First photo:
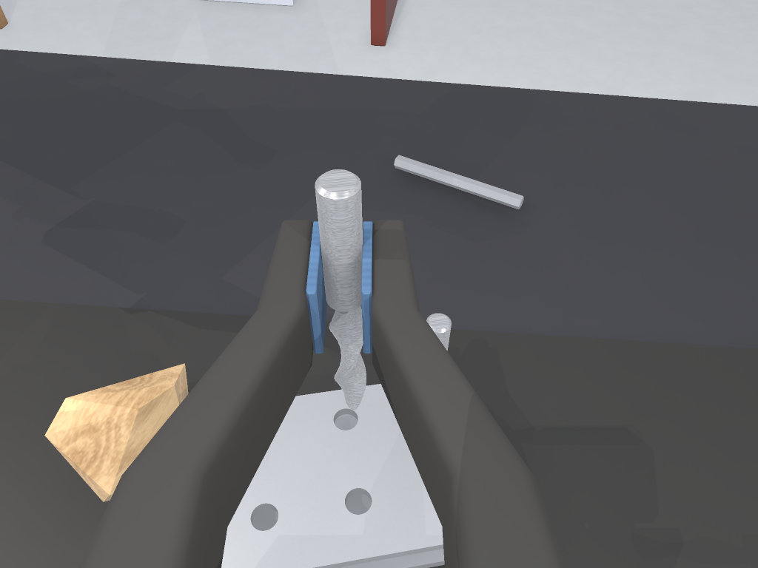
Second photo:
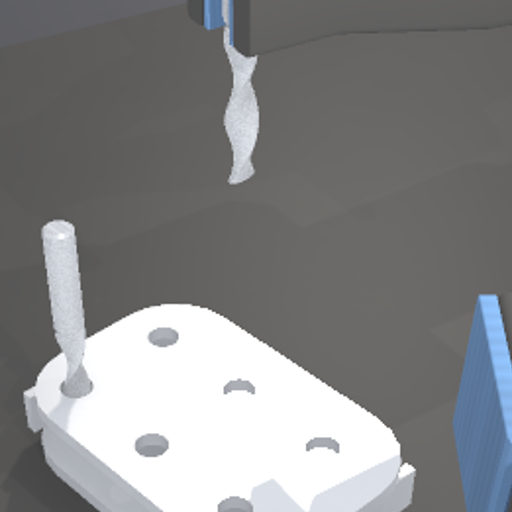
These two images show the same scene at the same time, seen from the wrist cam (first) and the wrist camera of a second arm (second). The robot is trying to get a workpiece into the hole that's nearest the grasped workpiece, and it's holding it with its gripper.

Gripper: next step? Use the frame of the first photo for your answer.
It's lined up and straight, so guide it straight in.

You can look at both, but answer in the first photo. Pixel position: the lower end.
(351, 396)

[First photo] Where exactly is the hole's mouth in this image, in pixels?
(358, 501)

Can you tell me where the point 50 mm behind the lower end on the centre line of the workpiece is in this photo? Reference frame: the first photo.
(342, 254)

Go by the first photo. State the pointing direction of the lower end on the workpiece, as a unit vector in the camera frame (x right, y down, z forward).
[0.00, 0.67, 0.74]

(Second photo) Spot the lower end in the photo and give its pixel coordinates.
(241, 176)

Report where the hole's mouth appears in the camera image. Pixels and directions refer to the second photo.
(239, 389)

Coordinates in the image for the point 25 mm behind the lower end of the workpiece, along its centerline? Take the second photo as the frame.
(241, 76)

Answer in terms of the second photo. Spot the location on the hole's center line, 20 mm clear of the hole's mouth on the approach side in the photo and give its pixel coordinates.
(239, 330)

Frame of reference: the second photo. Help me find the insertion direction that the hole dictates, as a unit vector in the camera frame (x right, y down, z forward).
[0.00, 0.73, 0.68]

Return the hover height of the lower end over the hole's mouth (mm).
65.3 mm

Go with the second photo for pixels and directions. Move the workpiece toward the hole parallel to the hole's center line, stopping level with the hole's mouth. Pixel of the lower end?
(240, 390)

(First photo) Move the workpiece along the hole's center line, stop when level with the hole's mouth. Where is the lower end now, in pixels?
(357, 502)
